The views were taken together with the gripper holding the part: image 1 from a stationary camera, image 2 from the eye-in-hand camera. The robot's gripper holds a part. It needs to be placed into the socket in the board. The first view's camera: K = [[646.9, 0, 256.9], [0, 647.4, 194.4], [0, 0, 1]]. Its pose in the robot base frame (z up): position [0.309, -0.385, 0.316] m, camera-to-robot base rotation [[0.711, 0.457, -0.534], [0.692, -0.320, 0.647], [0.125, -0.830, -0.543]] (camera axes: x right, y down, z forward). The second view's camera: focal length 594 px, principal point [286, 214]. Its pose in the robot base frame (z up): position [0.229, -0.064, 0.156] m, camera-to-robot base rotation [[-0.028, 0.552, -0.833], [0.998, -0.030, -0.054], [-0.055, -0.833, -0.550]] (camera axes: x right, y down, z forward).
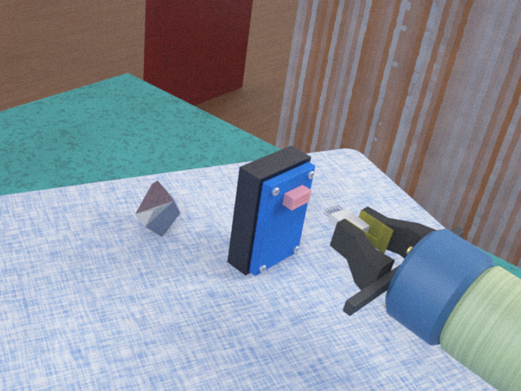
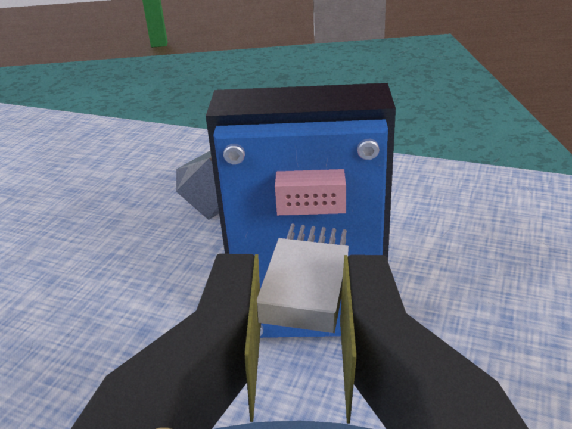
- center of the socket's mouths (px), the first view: [301, 200]
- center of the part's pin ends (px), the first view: [330, 208]
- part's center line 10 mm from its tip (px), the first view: [340, 216]
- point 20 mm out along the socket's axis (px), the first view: [323, 213]
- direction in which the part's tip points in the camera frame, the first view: [-0.58, -0.51, 0.64]
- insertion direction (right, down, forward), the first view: [-0.71, -0.46, 0.53]
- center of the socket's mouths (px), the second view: [310, 200]
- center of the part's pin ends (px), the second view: [318, 232]
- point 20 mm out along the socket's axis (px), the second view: [311, 241]
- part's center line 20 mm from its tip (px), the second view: [304, 285]
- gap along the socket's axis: 23.8 mm
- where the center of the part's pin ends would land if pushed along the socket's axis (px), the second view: [316, 183]
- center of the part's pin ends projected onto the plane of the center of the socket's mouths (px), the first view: [304, 192]

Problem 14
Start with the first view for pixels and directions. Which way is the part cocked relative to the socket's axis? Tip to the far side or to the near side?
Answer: far side

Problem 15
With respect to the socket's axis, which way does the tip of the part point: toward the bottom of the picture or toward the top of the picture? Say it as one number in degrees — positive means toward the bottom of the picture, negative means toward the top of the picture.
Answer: -6.3

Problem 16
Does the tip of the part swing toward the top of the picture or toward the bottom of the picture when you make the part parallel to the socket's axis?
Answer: down

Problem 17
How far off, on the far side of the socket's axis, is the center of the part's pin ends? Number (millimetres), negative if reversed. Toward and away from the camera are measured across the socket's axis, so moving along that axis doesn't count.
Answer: -1.9

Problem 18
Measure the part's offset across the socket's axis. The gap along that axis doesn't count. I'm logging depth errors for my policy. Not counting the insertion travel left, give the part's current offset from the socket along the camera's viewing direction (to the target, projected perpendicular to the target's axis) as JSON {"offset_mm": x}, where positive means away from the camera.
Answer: {"offset_mm": -1.9}

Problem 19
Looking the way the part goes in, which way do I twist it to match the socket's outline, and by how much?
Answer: Counterclockwise, 2.7°

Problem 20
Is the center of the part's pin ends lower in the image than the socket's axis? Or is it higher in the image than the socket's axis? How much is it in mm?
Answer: 5.5 mm higher

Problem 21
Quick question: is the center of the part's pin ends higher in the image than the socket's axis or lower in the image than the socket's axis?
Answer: higher

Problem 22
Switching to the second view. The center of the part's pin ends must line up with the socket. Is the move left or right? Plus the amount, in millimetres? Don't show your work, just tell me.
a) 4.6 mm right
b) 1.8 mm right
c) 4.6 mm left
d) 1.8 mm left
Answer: d

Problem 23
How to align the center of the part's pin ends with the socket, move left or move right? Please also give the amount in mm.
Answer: 1.8 mm left
